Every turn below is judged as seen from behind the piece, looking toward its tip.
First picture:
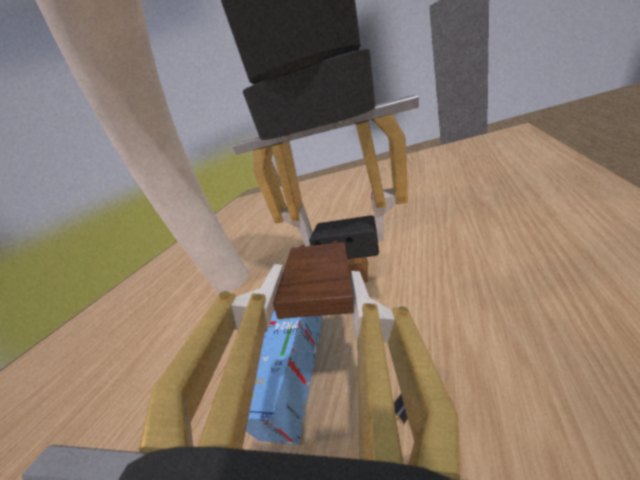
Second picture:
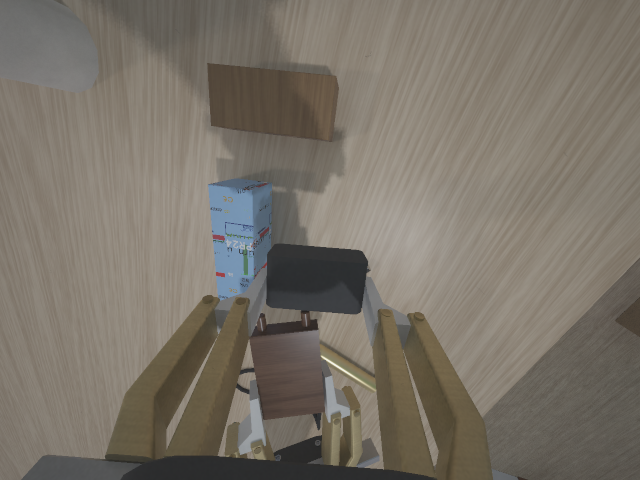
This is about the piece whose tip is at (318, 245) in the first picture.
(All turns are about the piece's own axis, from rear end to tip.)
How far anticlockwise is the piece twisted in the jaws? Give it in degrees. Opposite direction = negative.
12
